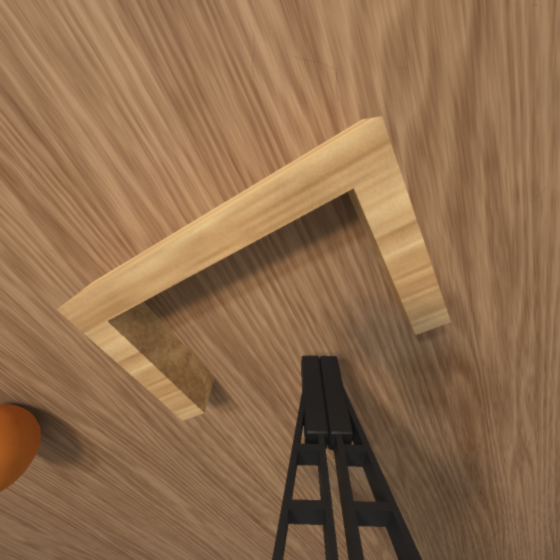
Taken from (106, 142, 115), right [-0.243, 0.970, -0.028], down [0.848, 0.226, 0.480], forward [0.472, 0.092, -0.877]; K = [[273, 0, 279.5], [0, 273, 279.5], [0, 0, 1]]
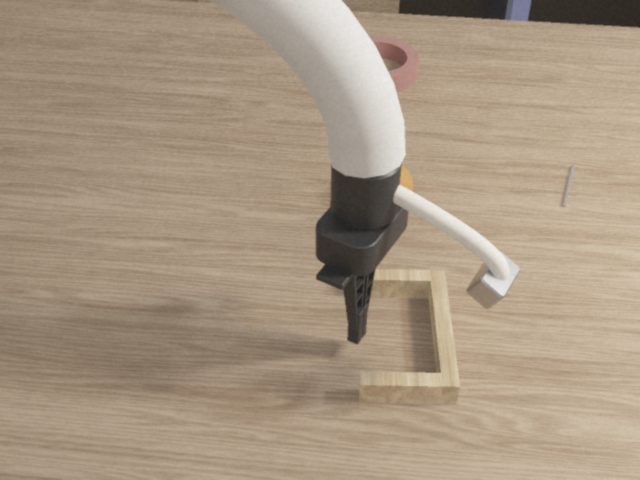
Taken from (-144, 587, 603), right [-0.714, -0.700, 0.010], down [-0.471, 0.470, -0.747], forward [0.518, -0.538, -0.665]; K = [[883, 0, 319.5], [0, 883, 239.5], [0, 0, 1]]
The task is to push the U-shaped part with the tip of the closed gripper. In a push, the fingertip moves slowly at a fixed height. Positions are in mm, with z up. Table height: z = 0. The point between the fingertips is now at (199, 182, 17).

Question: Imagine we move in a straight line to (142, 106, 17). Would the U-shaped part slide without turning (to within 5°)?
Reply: Yes

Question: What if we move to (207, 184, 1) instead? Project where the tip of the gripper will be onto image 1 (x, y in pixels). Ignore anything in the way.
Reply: (314, 352)

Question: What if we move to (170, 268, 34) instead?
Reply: (542, 385)

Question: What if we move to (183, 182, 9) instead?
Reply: (327, 328)

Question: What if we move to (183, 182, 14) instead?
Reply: (328, 333)

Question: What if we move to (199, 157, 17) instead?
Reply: (268, 353)

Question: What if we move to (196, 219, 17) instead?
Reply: (391, 374)

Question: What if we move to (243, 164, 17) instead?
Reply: (264, 412)
